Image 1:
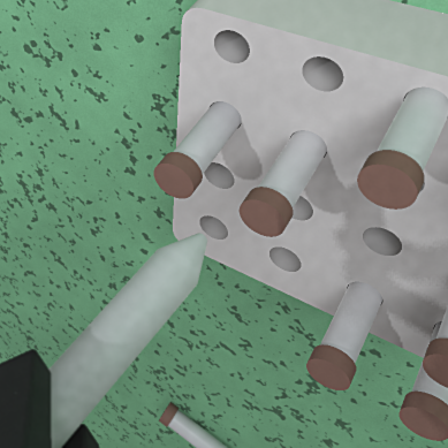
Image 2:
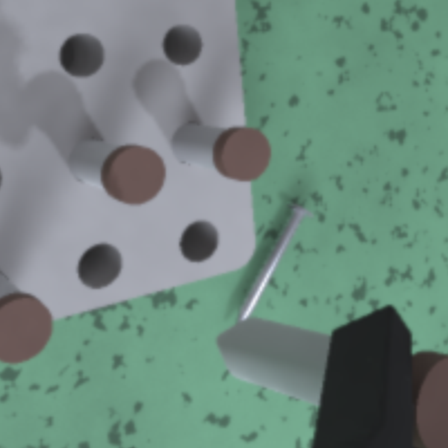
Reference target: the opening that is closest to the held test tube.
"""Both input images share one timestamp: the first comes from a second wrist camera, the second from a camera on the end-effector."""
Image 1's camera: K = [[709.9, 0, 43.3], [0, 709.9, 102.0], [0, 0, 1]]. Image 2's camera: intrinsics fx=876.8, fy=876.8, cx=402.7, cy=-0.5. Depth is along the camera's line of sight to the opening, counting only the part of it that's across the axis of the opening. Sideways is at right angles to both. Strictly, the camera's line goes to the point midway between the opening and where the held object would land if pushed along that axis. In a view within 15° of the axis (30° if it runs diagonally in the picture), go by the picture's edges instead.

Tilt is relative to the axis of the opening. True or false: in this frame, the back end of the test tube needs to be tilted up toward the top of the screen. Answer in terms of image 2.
False

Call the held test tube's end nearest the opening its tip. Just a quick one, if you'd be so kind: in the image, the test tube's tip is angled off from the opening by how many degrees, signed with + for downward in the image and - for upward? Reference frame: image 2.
+8°

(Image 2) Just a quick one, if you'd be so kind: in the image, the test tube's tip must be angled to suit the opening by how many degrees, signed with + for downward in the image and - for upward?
-8°

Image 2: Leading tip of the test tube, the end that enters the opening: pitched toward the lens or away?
Toward the lens

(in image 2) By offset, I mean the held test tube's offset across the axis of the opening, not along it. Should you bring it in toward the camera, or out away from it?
In toward the camera

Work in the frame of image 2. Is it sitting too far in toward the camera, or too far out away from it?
Too far out away from it

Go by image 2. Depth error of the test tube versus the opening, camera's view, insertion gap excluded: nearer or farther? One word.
farther
